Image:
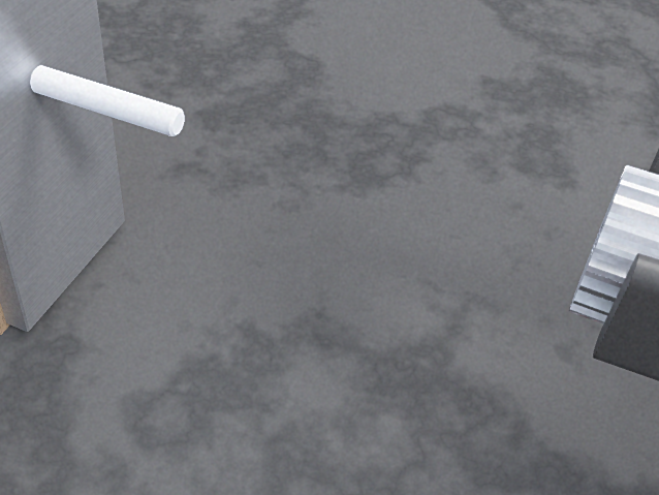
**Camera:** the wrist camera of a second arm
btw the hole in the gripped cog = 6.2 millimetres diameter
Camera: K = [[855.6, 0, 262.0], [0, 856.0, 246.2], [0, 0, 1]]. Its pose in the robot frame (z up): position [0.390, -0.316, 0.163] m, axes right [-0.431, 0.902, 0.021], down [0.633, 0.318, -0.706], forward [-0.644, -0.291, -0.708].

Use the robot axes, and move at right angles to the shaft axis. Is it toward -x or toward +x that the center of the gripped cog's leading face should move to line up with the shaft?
+x
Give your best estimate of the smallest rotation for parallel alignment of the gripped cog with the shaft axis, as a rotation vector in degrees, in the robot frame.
[0, 0, 3]
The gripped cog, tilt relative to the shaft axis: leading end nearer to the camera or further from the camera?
Further
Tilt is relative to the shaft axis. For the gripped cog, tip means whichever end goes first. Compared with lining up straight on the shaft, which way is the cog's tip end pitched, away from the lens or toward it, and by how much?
Away from the lens, 2°
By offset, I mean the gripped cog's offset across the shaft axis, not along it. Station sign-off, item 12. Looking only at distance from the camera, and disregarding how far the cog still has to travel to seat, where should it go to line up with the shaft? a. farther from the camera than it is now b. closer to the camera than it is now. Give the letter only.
b
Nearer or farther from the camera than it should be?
farther
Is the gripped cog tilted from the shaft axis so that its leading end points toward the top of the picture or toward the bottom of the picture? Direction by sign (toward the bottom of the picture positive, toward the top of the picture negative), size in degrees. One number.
-2
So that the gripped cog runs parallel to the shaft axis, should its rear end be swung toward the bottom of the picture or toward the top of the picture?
Up
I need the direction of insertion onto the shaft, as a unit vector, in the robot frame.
[0.00, -1.00, 0.00]
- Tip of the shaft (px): [178, 123]
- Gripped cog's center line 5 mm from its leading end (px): [627, 249]
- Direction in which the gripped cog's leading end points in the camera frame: [-0.88, -0.35, 0.32]
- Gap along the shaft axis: 78.8 mm
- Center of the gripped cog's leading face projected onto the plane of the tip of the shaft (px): [188, 111]
